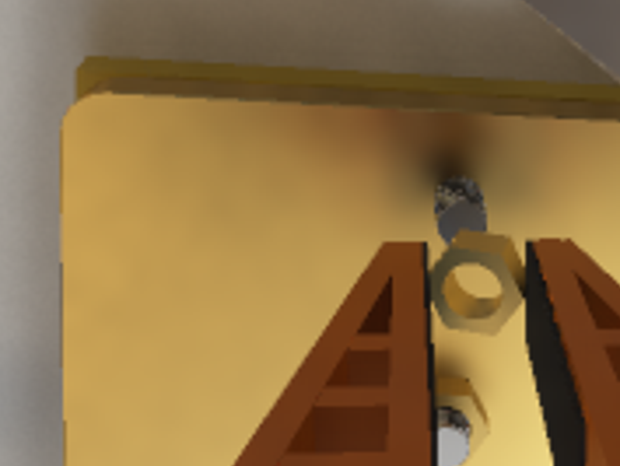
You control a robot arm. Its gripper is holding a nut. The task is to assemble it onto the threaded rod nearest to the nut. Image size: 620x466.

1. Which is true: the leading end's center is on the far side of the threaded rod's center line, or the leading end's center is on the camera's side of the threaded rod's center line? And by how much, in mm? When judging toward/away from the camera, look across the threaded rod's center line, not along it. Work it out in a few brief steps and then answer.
Leading end at (482, 271), threaded rod at (462, 225)
Gap along the axis ≈ 5.4 mm
Pushed straight on, it lands at (479, 253)
Its miss has a component of 30.7 px away from the camera
Scale that way ≈ 8.26 px/mm
Offset = 30.7 / 8.26 = 3.7 mm
Final answer: far side, 3.7 mm

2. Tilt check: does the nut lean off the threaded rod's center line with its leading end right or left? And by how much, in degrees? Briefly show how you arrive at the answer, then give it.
Leading end at (482, 271)
10 mm back along its center line: (462, 312)
If it were straight, that would be at (488, 308)
The difference has a component of 27.0 px left
At about 9.79 px/mm, that's 27.0 / 9.79 = 2.8 mm
Its tail end leans asin(2.8 / 10) = 16° that way, so its leading end points right
Final answer: right, 16 degrees

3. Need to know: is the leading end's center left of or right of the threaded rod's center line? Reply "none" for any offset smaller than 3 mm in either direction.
none
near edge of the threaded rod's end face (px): (458, 201)
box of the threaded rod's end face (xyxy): [436, 201, 487, 249]
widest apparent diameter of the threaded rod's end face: 51 px
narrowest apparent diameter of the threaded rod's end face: 48 px
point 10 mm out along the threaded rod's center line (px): (466, 257)
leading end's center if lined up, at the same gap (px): (464, 242)
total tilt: 16 degrees
